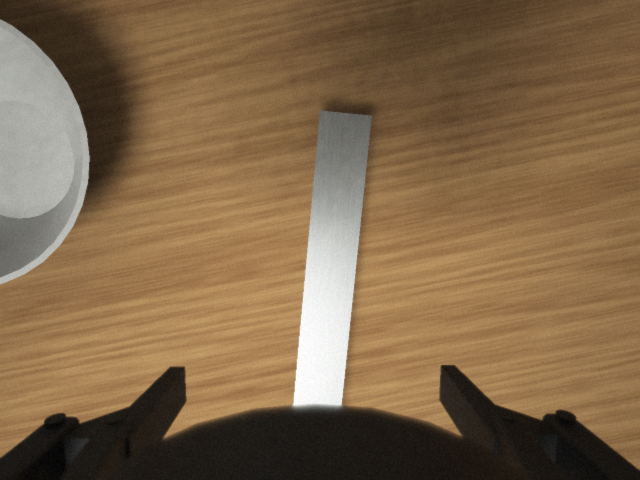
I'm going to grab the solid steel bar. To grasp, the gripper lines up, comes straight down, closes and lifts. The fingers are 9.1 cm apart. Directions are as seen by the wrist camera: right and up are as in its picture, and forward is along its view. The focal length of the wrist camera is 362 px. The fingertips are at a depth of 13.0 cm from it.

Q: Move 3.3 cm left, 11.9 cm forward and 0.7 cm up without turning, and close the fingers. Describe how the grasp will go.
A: A finger hits the solid steel bar on the way in.
